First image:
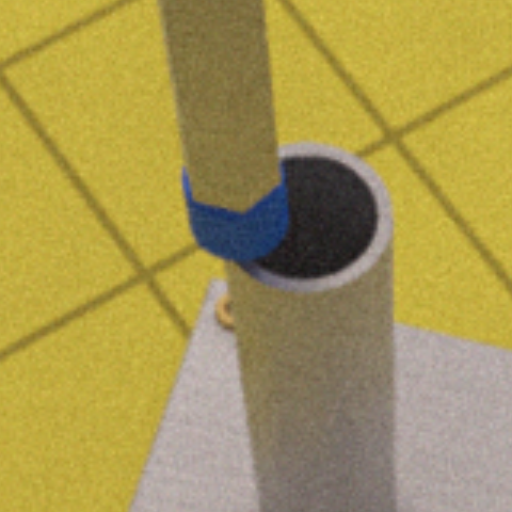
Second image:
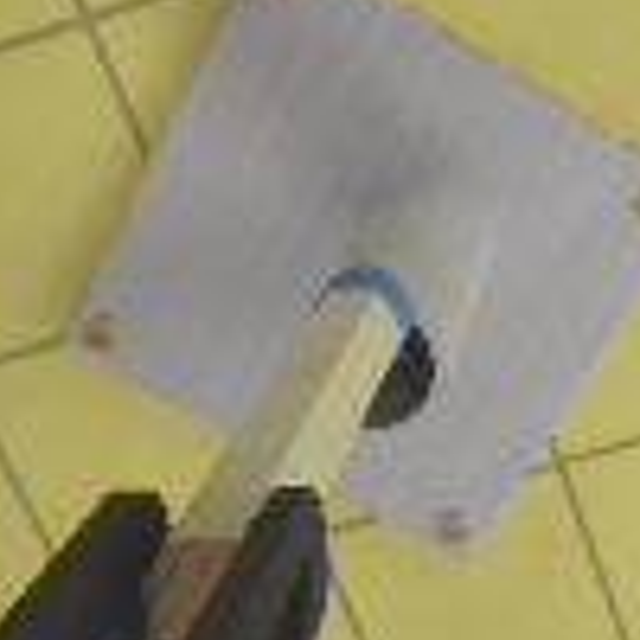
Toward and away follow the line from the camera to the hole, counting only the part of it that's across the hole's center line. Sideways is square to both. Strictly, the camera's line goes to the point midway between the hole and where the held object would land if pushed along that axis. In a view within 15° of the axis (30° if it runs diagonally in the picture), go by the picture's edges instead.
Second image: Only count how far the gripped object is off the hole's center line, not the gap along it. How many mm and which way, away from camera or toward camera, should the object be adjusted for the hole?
7 mm away from the camera.
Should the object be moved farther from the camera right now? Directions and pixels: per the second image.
Yes
